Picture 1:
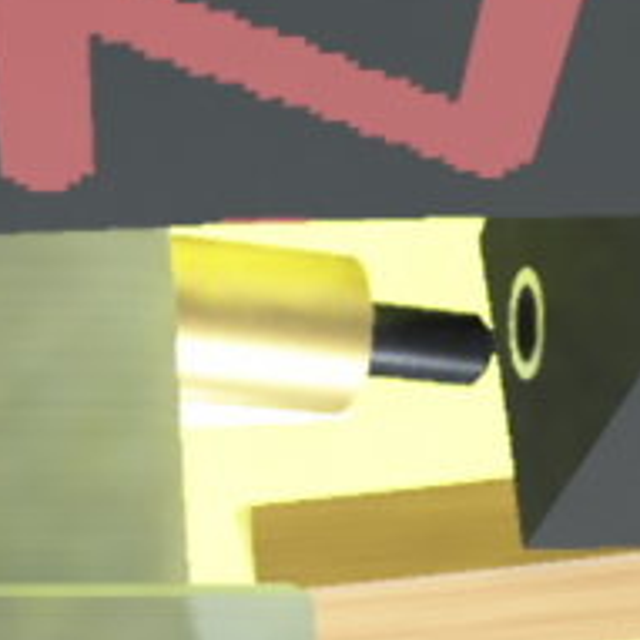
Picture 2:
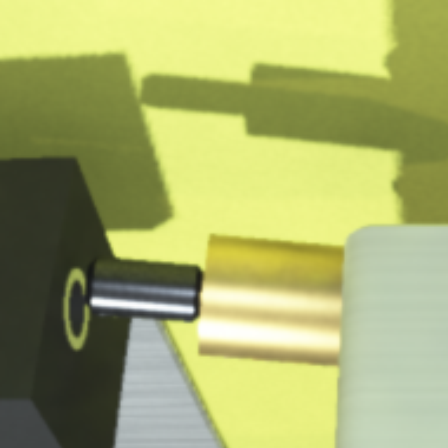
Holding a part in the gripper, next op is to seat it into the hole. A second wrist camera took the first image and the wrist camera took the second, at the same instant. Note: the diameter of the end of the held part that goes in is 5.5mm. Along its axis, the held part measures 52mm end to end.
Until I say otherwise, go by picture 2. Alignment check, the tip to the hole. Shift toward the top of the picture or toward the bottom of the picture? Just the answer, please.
Down
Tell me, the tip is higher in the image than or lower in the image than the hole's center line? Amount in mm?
2.3 mm higher
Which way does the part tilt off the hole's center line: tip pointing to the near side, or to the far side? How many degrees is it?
9° to the near side
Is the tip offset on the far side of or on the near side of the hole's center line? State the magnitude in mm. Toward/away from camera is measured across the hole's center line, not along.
3.5 mm to the near side
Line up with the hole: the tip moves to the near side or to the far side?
Far side
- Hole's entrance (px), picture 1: (526, 323)
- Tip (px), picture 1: (482, 351)
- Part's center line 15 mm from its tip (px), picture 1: (288, 329)
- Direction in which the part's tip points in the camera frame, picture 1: [0.98, 0.09, 0.18]
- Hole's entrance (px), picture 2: (76, 308)
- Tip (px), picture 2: (87, 284)
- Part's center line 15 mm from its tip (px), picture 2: (246, 298)
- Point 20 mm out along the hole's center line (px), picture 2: (280, 307)
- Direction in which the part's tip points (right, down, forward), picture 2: [-0.98, -0.08, -0.19]
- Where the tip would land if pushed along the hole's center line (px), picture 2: (65, 284)
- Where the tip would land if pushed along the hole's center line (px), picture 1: (511, 351)
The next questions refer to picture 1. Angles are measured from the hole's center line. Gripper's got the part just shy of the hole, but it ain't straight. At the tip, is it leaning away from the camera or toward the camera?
Away
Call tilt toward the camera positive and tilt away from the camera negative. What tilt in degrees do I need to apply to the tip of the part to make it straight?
+9°
